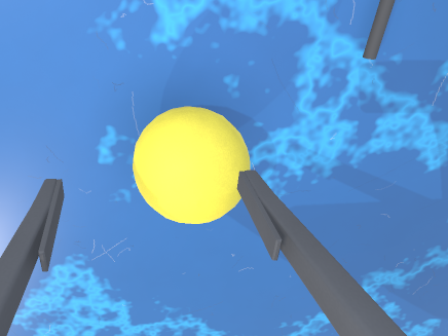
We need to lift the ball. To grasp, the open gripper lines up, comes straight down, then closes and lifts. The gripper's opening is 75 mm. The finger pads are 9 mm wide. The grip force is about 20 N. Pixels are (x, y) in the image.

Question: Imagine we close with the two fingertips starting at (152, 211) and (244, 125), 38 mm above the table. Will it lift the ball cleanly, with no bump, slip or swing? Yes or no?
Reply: Yes
